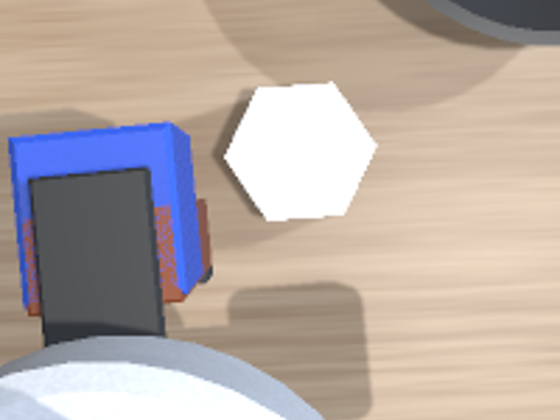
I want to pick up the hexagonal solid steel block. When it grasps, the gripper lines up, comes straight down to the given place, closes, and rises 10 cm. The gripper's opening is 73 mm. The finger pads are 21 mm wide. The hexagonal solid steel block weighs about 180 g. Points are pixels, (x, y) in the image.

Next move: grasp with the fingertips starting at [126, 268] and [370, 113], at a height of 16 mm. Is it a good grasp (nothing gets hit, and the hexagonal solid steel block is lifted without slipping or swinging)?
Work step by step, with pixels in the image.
Way in: clear.
The fingers overlap it by 9 mm from their tips.
Width at the pads: 32 mm
Once gripped, the pads press on it head-on.
Weight: about 180 g
Center of mass: [299, 153], 2 mm horizontally from the middle of where it's gripped
The pads can hold that.
Answer: Yes.
